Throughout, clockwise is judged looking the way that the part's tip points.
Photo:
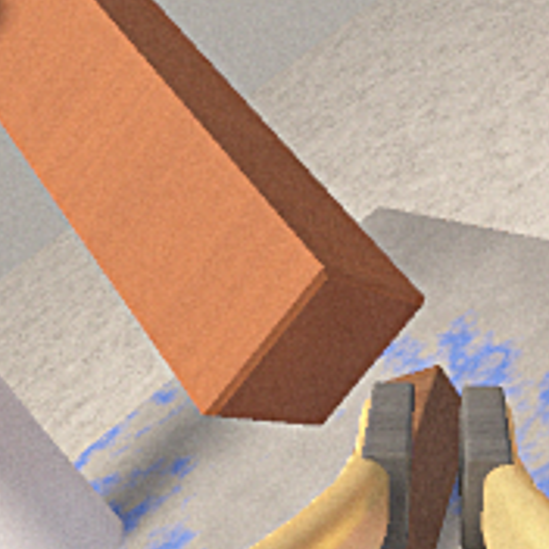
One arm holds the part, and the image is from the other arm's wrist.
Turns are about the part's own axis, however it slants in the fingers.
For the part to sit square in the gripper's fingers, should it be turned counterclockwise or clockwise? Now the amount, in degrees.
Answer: clockwise, 18.6 degrees
